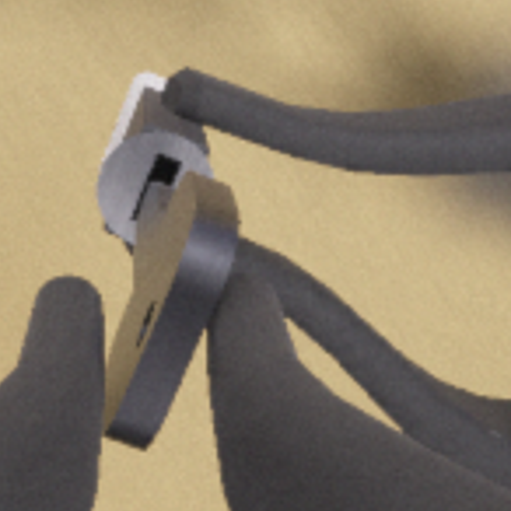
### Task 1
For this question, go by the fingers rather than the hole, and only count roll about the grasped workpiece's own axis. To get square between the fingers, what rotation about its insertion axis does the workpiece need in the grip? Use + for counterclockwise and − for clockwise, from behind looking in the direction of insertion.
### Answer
22°

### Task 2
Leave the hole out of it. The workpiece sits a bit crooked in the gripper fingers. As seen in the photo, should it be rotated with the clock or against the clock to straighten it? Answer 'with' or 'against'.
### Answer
against

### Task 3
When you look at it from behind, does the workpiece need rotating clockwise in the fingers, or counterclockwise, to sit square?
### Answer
counterclockwise
